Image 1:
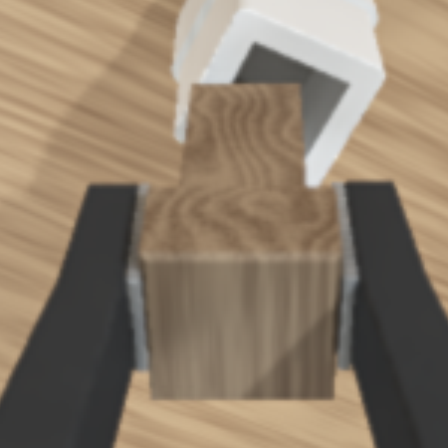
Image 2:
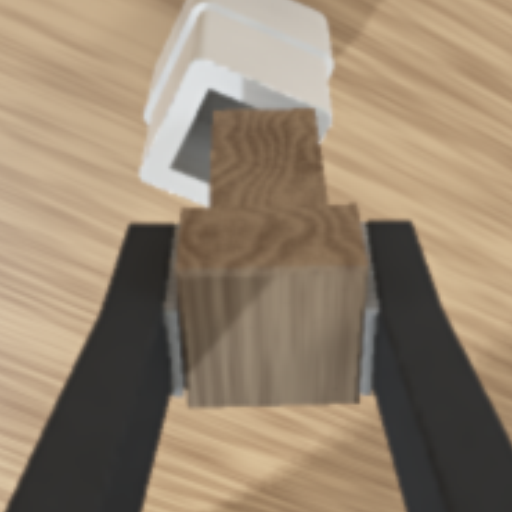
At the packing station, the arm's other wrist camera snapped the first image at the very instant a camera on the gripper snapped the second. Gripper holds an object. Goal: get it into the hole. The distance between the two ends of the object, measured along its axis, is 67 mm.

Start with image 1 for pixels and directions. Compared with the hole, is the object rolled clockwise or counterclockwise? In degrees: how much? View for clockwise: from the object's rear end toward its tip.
Counterclockwise, 26.1 degrees
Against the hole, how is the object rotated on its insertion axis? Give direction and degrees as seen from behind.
Anticlockwise 26.1°
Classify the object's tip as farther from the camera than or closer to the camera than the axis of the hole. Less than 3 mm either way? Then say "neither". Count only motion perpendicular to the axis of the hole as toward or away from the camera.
neither
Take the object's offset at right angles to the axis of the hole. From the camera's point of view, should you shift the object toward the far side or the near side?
The near side
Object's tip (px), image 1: [245, 130]
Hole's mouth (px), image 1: [278, 105]
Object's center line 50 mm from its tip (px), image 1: [242, 272]
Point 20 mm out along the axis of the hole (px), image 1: [281, 153]
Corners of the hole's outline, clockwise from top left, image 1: [253, 41], [350, 83], [301, 166], [207, 127]
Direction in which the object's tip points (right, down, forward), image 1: [0.01, -0.60, 0.80]
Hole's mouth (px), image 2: [234, 147]
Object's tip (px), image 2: [264, 153]
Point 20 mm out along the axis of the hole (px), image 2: [231, 191]
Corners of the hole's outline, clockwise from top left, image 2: [208, 87], [300, 126], [257, 203], [169, 168]
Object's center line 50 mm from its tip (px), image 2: [270, 286]
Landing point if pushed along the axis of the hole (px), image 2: [264, 139]
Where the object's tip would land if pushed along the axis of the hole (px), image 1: [245, 114]
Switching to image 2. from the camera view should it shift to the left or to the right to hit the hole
to the left
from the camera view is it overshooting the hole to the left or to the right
to the right
